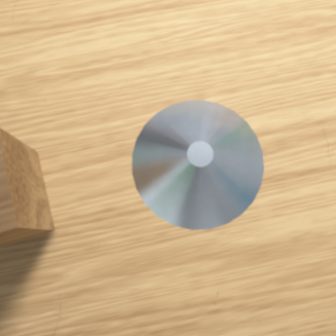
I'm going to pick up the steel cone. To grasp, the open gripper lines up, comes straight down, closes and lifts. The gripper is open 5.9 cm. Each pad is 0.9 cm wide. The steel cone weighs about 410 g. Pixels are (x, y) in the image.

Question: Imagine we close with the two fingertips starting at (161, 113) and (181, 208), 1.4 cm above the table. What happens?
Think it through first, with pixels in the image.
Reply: Way in: clear.
The fingers overlap it by 0.6 cm from their tips.
They meet a corner or a slope.
That's too steep for friction to hold.
Answer: It slips out of the fingers as they lift.
